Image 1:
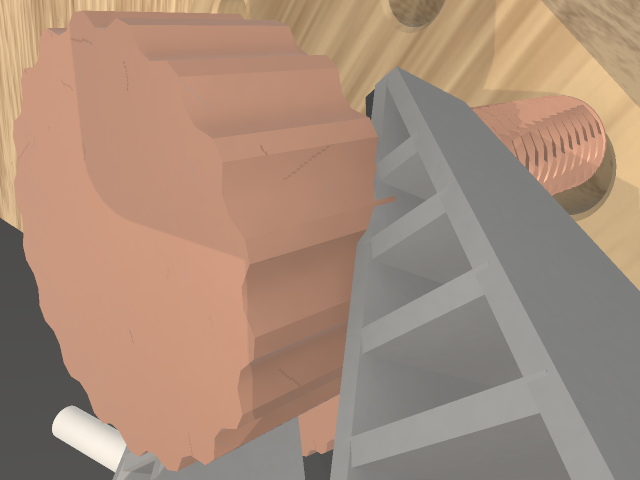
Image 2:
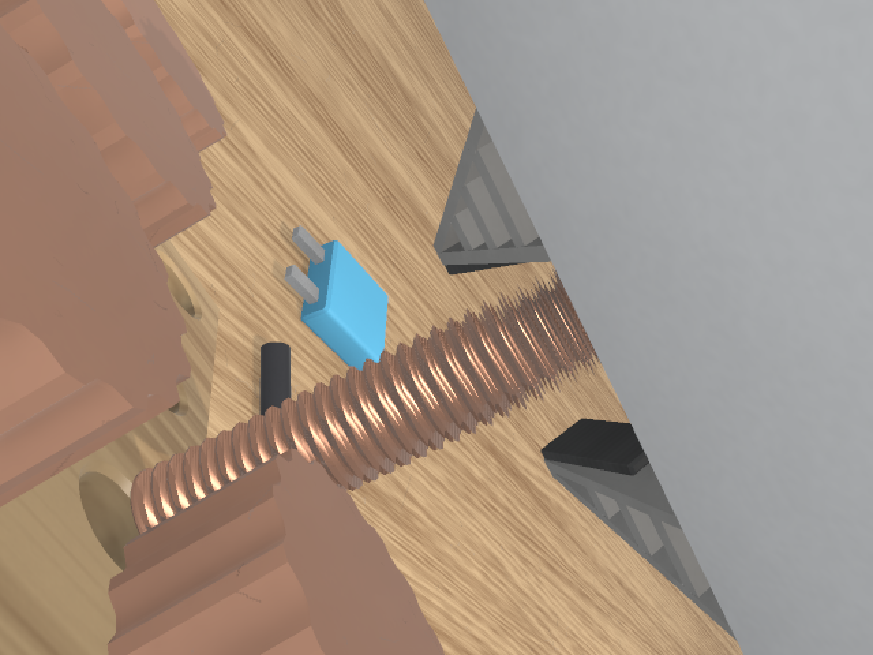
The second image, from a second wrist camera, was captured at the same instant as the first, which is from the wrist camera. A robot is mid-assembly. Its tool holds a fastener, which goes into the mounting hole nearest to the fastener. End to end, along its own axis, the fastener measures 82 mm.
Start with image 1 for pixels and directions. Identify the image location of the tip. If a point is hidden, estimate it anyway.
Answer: (561, 142)
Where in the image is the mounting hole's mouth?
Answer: (562, 167)
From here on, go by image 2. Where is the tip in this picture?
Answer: (162, 521)
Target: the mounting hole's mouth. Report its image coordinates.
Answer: (124, 520)
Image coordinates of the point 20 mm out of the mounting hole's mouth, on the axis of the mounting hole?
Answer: (247, 448)
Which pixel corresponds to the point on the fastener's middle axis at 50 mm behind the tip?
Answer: (476, 368)
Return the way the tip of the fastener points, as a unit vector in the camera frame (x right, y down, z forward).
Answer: [-0.89, 0.44, 0.12]
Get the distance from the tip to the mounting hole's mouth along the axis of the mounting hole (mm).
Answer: 3.0 mm
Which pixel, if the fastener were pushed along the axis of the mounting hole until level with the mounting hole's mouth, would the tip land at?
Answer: (143, 532)
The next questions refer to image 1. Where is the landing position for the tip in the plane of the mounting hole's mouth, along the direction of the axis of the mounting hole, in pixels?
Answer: (571, 141)
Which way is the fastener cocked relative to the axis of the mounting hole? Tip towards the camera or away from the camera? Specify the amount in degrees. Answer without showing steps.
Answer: Away, 5°
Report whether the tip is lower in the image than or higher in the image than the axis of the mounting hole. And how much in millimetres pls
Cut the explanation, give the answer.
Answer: Higher, 4.2 mm
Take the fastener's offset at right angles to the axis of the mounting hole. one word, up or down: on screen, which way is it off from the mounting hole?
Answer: up
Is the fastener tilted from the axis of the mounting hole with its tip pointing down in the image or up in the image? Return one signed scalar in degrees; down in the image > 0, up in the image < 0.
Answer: -4
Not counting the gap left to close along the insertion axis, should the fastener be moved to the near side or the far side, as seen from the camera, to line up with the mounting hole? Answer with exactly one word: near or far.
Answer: far
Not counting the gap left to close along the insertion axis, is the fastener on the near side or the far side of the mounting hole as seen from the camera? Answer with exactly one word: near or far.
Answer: near
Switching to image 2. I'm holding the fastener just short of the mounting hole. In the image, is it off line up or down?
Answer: down
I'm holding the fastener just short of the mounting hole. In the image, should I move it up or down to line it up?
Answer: up
